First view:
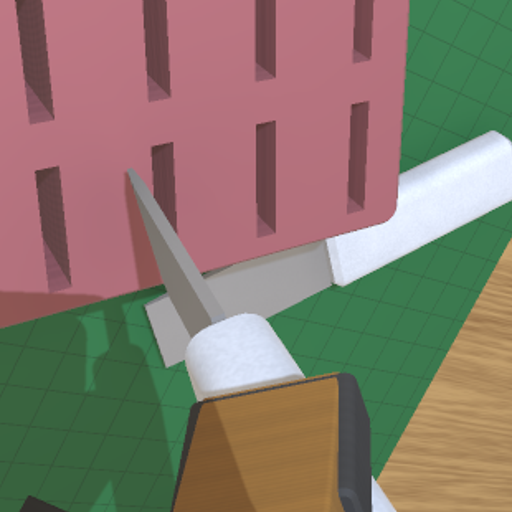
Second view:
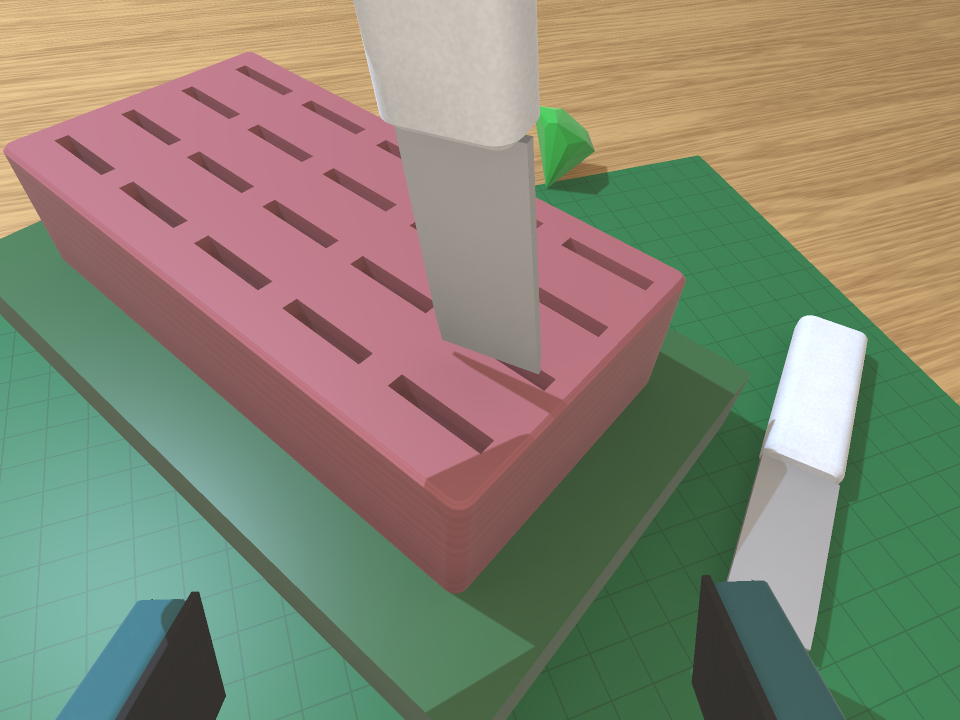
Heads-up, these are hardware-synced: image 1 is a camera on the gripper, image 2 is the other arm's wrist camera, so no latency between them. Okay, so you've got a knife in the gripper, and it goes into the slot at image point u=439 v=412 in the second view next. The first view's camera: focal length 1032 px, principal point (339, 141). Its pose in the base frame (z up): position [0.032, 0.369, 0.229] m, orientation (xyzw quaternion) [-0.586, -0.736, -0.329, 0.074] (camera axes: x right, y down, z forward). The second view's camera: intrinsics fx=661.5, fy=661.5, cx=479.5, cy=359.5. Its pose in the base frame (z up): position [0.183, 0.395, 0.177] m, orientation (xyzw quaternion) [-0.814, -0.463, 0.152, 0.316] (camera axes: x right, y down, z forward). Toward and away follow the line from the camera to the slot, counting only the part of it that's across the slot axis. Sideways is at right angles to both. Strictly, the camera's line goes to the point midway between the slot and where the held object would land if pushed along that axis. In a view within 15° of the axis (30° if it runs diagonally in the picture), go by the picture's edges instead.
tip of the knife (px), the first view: (146, 223)
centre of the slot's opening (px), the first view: (53, 231)
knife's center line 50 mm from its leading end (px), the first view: (229, 368)
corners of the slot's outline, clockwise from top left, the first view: (34, 170), (59, 165), (71, 287), (48, 293)
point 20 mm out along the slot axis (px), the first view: (88, 288)
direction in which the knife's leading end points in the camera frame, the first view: [-0.39, -0.34, 0.85]
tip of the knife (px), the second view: (490, 354)
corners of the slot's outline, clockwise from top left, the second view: (387, 385), (401, 374), (494, 440), (480, 454)
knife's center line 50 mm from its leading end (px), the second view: (462, 147)
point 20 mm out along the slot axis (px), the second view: (439, 346)
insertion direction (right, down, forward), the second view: [-0.05, 0.66, 0.75]
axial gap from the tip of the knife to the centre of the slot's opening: 4.6 mm
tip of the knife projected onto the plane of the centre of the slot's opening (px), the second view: (488, 369)
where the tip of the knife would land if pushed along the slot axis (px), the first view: (138, 211)
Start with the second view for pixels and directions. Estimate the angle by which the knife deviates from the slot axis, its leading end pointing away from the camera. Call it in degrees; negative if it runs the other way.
+2
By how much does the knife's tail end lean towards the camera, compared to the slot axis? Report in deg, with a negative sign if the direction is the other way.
+2
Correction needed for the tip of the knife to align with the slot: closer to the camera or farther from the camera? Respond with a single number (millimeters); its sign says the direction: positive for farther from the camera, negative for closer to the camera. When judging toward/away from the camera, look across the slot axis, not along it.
-12.1
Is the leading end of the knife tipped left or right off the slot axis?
right
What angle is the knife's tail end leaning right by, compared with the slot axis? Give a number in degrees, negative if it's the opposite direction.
-8
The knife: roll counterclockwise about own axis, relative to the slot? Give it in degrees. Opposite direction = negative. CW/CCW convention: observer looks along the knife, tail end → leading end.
+11
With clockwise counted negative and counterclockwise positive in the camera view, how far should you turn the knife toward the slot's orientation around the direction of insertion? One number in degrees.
-11°
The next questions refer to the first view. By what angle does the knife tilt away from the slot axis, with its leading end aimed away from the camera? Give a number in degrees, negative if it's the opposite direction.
+7
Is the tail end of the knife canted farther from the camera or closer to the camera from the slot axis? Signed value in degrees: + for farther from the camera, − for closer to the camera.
-7
